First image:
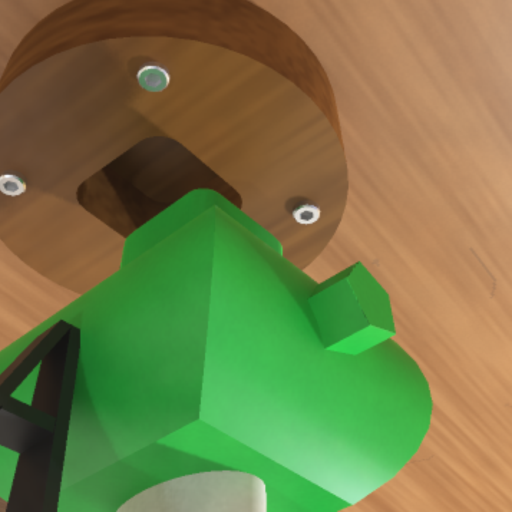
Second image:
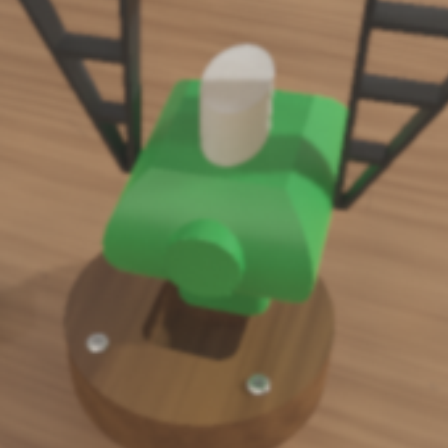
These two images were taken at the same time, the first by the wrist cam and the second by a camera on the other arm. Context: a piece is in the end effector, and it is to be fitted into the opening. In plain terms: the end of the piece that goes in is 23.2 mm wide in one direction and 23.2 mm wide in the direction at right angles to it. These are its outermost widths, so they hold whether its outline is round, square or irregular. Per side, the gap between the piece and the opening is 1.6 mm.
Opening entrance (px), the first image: (159, 199)
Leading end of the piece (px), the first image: (203, 242)
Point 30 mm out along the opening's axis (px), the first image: (144, 326)
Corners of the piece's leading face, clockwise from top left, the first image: (120, 240), (204, 181), (286, 245), (203, 296)
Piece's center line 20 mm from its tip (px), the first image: (197, 331)
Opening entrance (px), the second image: (198, 316)
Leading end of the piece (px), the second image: (230, 279)
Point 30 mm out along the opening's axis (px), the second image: (199, 236)
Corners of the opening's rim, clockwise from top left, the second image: (167, 272), (258, 293), (232, 365), (136, 340)
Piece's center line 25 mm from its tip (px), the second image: (233, 208)
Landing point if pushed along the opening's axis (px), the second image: (229, 306)
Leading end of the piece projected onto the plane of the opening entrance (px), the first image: (205, 204)
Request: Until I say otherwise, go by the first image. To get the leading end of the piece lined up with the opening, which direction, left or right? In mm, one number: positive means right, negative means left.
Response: -9.2
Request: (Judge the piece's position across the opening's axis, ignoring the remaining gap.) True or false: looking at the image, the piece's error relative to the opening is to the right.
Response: True
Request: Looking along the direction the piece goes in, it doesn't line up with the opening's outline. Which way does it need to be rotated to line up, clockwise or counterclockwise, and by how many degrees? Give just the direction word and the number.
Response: clockwise 2
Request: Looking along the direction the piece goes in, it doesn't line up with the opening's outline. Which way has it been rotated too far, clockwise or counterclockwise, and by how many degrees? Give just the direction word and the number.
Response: counterclockwise 2
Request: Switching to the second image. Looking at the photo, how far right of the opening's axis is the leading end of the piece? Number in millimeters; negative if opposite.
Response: 8.2
